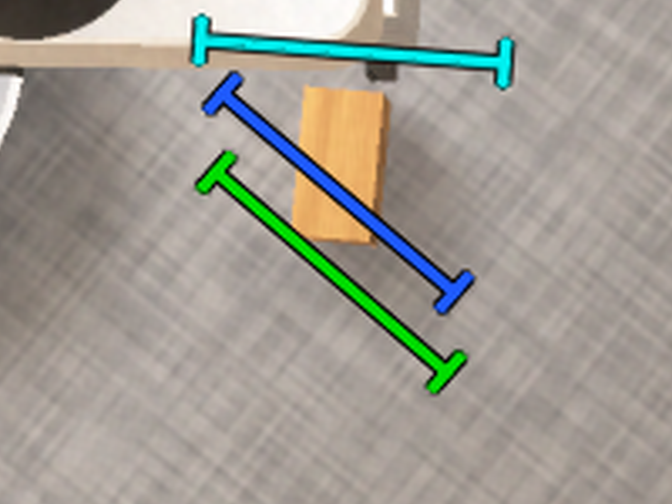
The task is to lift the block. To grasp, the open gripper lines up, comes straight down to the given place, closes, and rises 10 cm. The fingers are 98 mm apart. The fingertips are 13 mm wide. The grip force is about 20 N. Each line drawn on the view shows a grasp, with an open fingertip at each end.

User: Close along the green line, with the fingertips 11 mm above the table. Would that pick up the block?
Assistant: No.
